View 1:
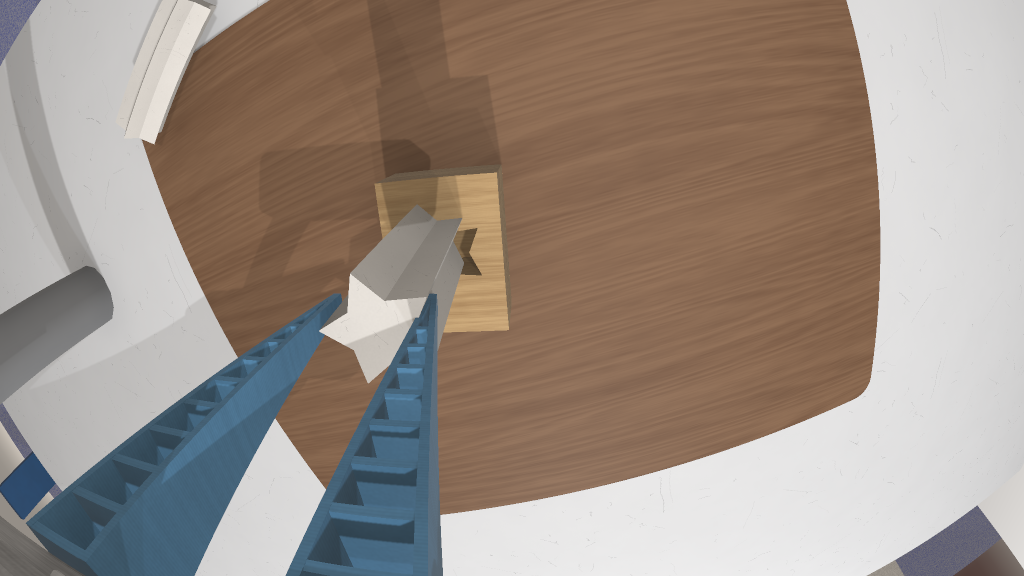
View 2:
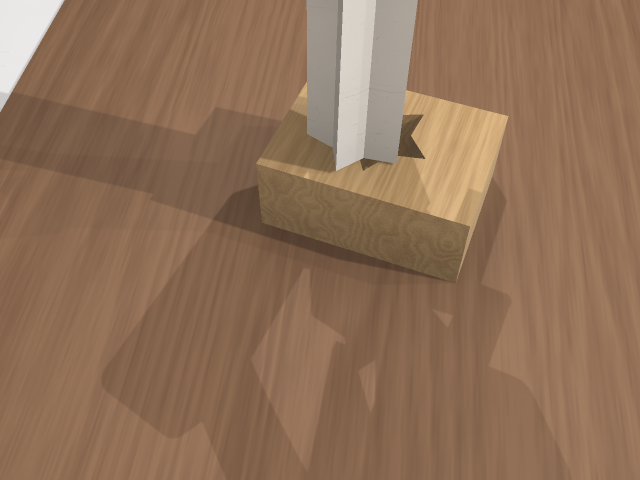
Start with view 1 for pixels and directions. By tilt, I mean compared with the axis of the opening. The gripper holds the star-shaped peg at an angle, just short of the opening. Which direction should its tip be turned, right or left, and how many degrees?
Right, 2.3 degrees

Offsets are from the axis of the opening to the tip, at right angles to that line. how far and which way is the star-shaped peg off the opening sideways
7.2 mm left

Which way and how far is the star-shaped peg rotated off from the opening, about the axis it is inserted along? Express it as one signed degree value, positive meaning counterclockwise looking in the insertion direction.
-3.8°

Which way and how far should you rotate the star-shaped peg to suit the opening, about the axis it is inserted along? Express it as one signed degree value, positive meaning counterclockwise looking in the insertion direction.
+3.8°

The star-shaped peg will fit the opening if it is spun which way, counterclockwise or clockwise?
counterclockwise

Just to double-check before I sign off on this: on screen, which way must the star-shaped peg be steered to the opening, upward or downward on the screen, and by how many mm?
Downward, 7.3 mm

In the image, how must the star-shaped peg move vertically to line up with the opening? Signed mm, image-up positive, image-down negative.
-7.3 mm
